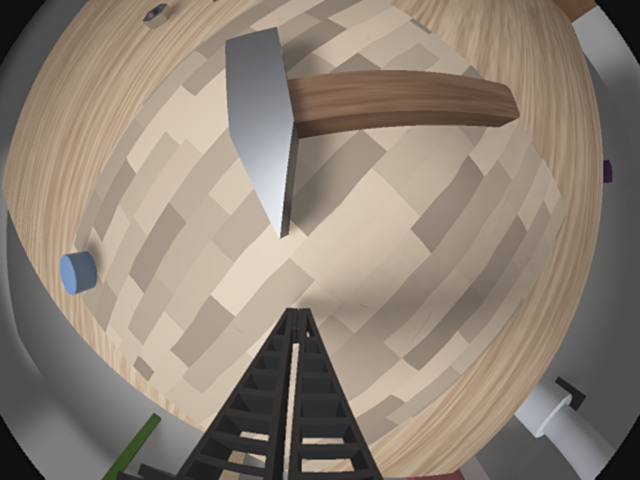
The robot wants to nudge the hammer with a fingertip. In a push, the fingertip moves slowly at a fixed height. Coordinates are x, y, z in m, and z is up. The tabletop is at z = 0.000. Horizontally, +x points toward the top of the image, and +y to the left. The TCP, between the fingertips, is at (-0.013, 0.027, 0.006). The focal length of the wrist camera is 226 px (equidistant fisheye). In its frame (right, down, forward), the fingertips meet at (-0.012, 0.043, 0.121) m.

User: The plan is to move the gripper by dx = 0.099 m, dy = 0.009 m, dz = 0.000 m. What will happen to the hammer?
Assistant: It slides along with almost no turn.
